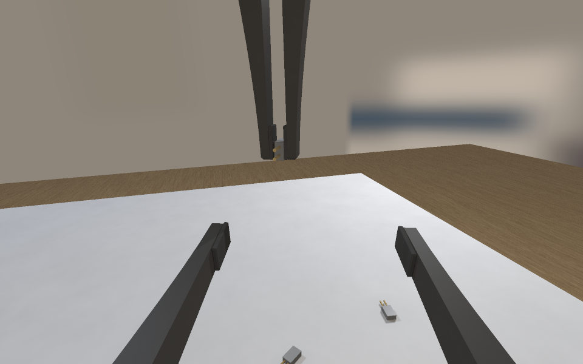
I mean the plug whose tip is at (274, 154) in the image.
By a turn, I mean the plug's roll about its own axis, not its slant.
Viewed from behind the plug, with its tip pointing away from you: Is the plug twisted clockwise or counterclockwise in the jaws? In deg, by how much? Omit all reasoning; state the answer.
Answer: 3° counterclockwise
